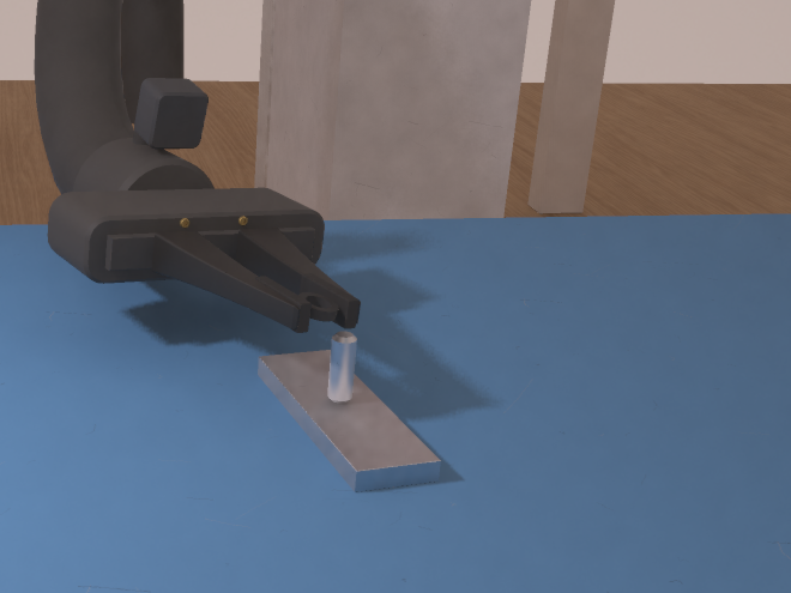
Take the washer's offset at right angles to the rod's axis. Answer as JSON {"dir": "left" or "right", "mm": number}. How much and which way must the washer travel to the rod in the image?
{"dir": "right", "mm": 14.3}
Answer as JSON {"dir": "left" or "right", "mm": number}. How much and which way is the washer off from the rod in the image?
{"dir": "left", "mm": 14.3}
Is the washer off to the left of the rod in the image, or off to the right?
It's off to the left.
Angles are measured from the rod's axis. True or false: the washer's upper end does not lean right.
false
